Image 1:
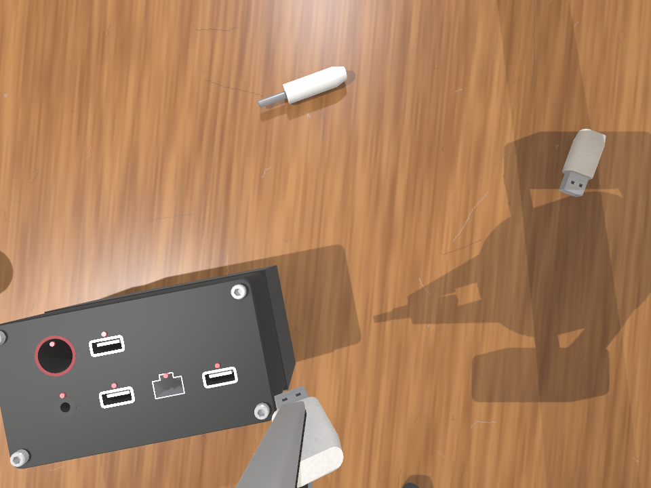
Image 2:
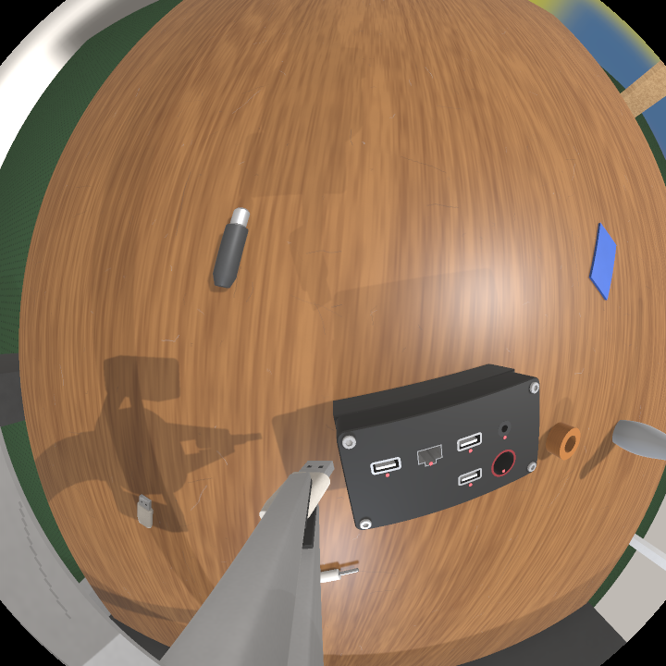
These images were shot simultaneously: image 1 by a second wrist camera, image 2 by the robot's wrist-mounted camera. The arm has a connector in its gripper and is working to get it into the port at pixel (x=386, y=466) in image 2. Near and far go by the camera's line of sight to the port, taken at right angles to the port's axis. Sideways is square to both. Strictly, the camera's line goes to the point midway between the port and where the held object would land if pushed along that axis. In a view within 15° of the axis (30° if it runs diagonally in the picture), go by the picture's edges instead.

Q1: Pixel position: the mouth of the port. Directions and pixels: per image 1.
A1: (220, 377)

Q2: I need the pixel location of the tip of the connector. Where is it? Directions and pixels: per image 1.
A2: (290, 395)

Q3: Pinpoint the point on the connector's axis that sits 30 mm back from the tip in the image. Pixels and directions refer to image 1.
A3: (308, 443)

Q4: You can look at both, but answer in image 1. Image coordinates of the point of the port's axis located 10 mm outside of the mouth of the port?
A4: (209, 390)

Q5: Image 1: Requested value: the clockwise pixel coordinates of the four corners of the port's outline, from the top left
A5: (204, 374), (233, 369), (235, 380), (206, 385)

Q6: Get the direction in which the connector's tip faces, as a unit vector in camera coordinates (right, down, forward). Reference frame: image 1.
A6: [-0.32, 0.06, 0.95]

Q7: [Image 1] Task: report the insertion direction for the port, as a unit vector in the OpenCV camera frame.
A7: [0.00, 0.00, 1.00]

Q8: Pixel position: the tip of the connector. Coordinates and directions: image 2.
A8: (321, 464)

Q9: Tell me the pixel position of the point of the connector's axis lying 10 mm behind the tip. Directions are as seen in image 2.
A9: (312, 476)

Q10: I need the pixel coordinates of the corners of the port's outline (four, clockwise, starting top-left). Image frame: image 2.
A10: (372, 464), (398, 458), (399, 467), (374, 472)

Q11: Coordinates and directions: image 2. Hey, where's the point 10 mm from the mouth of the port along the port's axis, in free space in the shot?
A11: (390, 476)

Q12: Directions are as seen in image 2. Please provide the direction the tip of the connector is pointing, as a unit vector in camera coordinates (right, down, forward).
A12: [0.31, -0.06, 0.95]

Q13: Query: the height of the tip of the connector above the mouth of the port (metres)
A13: 0.0055 m

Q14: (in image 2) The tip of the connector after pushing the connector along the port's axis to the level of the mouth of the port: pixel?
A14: (321, 459)

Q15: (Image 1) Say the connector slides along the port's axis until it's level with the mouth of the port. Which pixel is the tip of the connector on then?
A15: (291, 388)

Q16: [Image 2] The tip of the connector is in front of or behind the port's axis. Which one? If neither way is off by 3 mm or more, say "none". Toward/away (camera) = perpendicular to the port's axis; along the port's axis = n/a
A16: In front

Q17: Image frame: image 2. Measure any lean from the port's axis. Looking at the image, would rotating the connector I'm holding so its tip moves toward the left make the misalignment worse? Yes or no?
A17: No

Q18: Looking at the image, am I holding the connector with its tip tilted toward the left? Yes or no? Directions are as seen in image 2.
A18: No

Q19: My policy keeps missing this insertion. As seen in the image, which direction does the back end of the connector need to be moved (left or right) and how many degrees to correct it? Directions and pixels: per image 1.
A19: Left, 15 degrees

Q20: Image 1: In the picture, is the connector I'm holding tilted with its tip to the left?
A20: Yes
